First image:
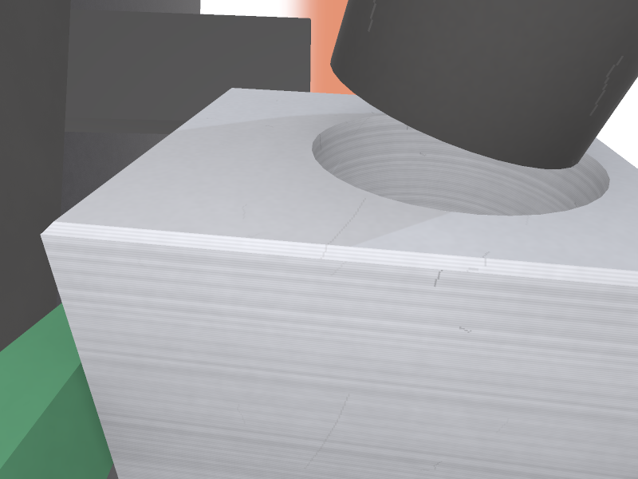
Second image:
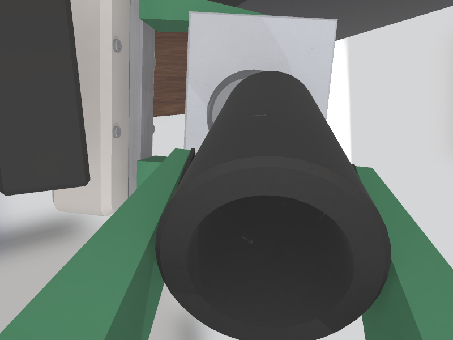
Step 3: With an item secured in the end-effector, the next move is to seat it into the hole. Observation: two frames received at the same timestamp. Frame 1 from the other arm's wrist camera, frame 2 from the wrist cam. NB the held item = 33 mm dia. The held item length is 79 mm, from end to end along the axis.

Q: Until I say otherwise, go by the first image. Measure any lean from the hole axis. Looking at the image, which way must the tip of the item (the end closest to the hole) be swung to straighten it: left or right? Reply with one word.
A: right

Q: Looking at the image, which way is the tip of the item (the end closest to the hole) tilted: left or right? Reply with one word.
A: left
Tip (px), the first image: (453, 100)

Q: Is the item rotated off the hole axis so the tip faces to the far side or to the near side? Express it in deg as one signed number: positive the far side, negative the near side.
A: 1

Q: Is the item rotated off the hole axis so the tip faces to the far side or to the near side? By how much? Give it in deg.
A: Far side, 1°
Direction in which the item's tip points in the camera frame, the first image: [-0.28, 0.77, 0.57]

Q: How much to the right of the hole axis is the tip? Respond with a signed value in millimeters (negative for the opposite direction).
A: -0.8
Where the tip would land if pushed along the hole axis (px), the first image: (447, 136)
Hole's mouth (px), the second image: (251, 116)
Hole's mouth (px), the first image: (451, 151)
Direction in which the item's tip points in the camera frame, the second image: [0.12, -0.41, 0.90]
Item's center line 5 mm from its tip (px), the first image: (471, 61)
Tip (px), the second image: (269, 118)
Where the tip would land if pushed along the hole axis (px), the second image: (267, 118)

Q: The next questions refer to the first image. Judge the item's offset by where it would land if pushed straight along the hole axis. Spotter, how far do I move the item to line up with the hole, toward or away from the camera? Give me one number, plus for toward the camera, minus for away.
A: +6.2 mm

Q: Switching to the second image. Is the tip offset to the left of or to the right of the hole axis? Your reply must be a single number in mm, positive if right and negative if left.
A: 6.2

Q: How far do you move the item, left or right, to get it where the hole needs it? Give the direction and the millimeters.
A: 6.2 mm left
